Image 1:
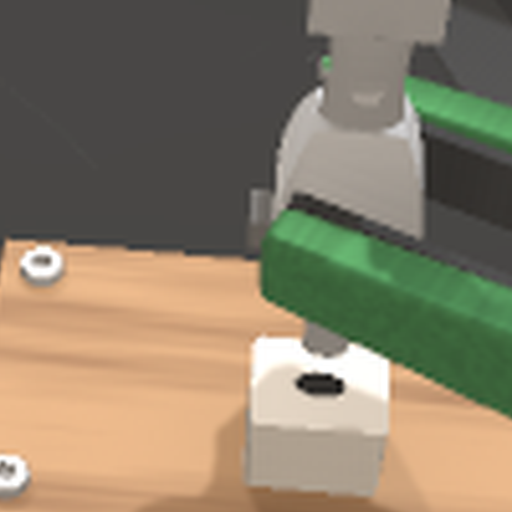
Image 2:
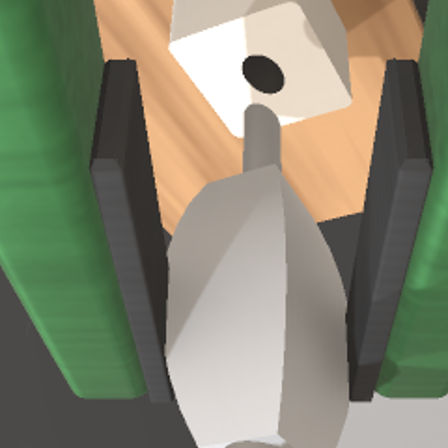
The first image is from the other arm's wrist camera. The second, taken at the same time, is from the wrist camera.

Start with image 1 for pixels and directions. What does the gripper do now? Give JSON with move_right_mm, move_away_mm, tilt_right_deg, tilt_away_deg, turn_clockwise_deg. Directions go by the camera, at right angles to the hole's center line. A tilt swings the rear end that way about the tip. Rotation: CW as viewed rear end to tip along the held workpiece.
{"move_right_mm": 0.2, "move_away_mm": -0.2, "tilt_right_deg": 0, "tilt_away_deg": 0, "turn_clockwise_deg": 0}

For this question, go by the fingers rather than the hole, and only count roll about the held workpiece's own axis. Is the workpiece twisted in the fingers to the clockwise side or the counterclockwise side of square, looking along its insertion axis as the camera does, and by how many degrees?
the counterclockwise side, 25 degrees

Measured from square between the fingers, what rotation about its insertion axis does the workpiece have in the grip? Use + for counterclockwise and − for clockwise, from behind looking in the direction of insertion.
25°

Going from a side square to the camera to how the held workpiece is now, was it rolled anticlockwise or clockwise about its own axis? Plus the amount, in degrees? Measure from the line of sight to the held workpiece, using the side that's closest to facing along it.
Hard to tell from this view: somewhere between 18 degrees clockwise and 18 degrees anticlockwise. A closer look or another angle would help.

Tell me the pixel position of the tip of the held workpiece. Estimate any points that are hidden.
[325, 347]

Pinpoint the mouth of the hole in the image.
[320, 384]

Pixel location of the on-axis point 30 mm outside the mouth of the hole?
[350, 191]

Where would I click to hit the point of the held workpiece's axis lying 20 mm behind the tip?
[345, 218]

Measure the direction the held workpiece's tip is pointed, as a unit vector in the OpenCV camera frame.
[-0.04, 0.67, 0.74]

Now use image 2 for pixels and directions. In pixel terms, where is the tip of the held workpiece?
[262, 119]

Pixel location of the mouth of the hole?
[263, 74]

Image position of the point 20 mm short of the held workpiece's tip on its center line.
[262, 298]

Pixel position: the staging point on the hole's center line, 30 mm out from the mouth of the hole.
[263, 338]

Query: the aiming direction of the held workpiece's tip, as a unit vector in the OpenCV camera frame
[0.00, -0.92, 0.40]

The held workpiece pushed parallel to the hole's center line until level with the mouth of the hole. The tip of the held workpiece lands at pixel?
[262, 76]

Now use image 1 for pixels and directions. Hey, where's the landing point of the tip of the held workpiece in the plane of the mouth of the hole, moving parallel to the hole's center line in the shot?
[319, 383]
